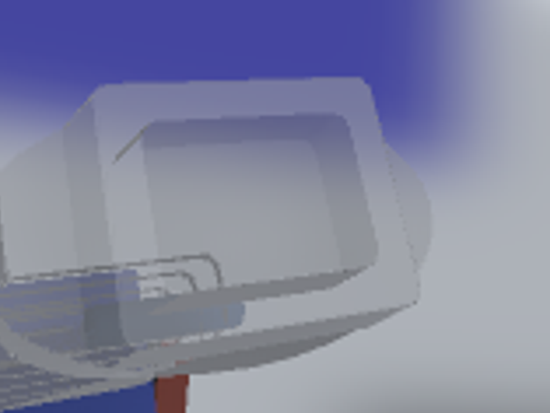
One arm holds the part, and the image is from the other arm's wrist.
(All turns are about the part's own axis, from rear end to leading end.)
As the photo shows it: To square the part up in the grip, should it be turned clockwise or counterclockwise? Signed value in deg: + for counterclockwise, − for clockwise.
-13
